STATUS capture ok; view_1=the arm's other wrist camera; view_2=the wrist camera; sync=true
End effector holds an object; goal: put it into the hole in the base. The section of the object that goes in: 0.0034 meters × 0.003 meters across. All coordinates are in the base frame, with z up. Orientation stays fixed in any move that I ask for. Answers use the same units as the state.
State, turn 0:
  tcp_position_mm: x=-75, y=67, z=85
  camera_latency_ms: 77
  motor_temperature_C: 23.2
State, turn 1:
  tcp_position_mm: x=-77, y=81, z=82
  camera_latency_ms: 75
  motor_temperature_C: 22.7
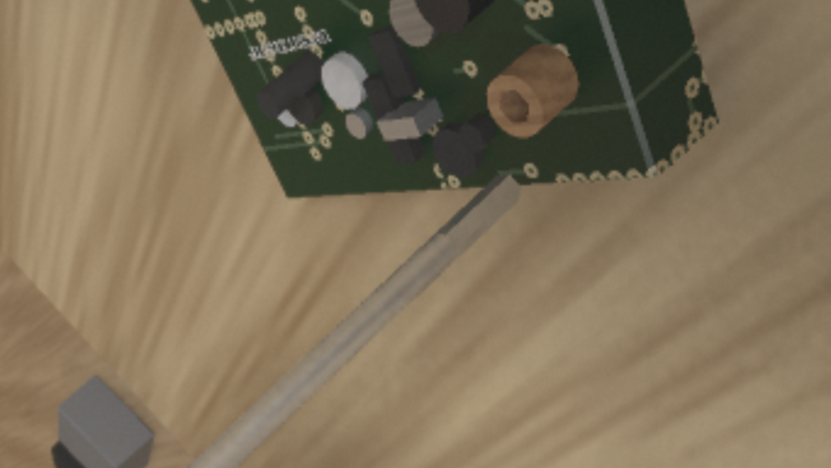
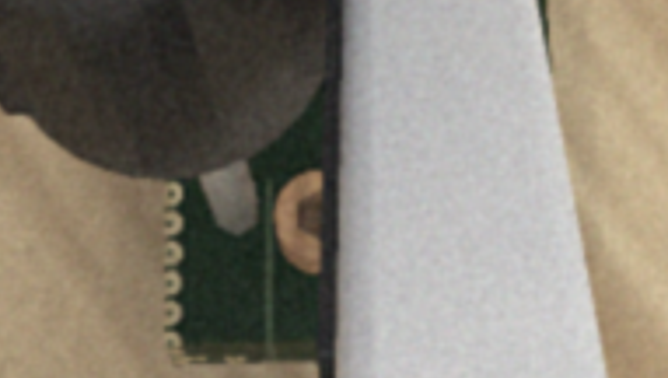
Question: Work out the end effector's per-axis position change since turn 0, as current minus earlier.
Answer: x=-2, y=14, z=-3

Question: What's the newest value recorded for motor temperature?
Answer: 22.7 C

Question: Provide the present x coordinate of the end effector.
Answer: -77 mm
